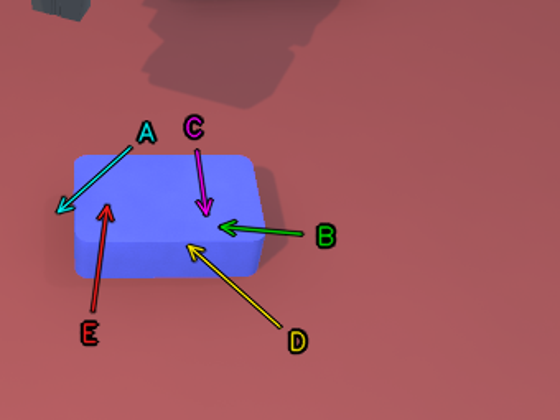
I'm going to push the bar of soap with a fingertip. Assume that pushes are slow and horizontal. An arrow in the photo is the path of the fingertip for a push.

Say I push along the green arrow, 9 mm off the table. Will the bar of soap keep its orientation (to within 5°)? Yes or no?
Yes
